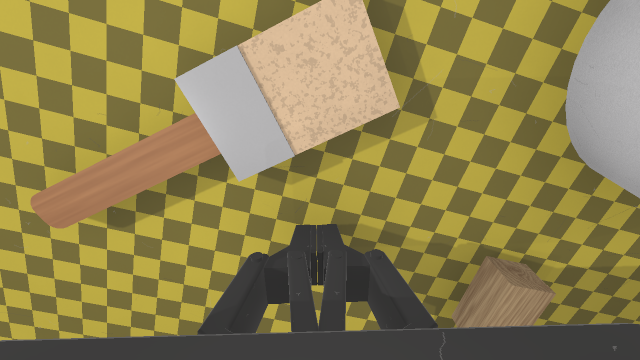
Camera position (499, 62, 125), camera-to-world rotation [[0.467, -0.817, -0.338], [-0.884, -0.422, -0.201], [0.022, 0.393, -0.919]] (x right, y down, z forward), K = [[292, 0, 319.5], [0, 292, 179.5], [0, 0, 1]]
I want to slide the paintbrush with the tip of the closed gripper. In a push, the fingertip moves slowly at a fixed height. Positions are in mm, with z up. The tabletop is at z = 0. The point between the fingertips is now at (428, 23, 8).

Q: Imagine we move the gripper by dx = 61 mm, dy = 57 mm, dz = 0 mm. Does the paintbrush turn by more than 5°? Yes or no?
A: Yes
